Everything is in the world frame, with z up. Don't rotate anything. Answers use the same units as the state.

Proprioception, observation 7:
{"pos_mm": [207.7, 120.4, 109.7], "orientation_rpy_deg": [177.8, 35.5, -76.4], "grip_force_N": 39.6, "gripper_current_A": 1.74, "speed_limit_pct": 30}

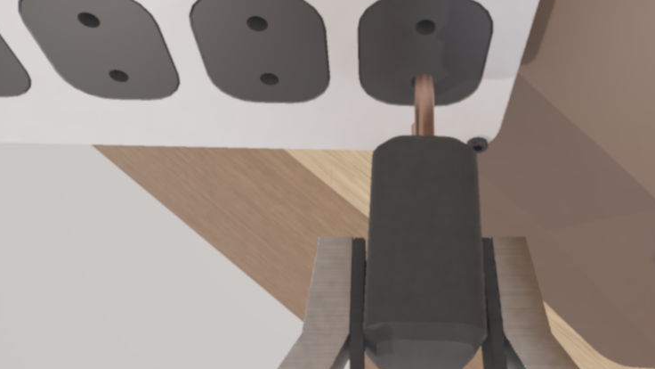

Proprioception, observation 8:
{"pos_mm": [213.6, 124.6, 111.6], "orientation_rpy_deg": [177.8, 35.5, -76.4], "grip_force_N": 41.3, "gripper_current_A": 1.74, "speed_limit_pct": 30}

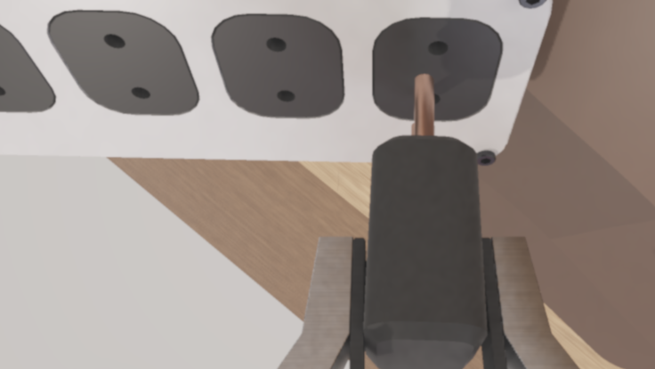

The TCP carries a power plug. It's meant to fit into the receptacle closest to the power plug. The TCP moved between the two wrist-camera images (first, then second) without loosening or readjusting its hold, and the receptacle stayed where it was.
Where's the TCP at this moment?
[213.6, 124.6, 111.6]
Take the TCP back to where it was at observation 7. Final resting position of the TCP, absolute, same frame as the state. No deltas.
[207.7, 120.4, 109.7]
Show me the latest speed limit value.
30%
